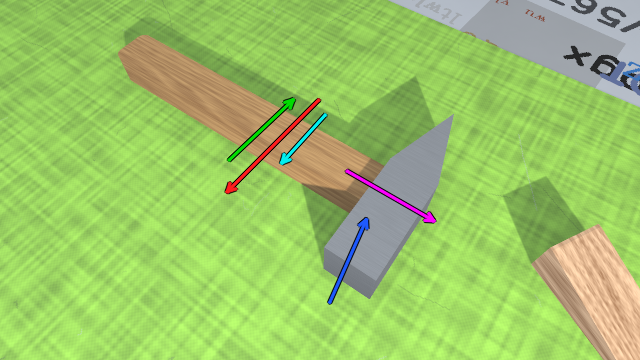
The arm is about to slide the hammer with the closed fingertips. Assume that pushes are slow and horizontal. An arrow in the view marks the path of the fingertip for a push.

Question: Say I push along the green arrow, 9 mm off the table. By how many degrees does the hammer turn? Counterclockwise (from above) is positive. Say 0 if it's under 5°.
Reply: -32
